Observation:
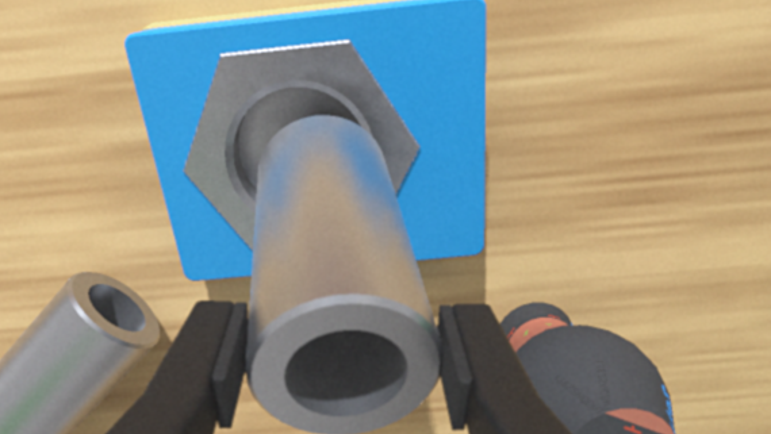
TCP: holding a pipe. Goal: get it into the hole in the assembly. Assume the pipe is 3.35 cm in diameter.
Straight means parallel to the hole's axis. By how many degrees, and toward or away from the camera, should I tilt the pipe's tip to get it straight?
9 degrees, away from the camera.
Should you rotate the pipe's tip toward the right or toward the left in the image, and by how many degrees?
Toward the right, 7°
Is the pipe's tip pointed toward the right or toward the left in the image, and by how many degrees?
Toward the left, 7°
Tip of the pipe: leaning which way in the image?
Left
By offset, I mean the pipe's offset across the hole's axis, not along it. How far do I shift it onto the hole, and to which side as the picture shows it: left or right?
6.9 mm to the left
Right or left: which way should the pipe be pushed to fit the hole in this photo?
It should be pushed to the left.
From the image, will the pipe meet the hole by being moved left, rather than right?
Yes
